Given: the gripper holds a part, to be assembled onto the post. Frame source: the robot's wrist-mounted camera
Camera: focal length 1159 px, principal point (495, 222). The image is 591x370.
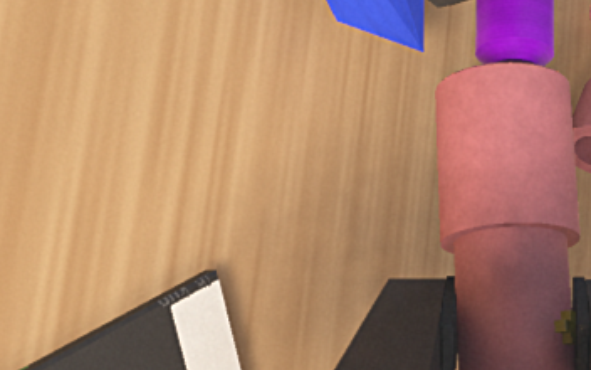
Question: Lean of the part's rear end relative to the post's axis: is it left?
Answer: No
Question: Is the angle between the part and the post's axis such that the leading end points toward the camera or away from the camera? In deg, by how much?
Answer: 1° toward
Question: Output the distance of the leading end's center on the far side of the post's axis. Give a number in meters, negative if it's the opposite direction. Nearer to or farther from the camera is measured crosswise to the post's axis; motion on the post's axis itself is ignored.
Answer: 0.000
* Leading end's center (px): (502, 88)
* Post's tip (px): (514, 68)
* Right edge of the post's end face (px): (538, 68)
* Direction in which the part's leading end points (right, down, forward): [-0.05, -0.96, 0.27]
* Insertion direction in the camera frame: [0.01, -0.96, 0.29]
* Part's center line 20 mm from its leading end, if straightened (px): (500, 239)
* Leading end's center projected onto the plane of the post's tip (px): (502, 67)
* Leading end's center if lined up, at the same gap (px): (514, 90)
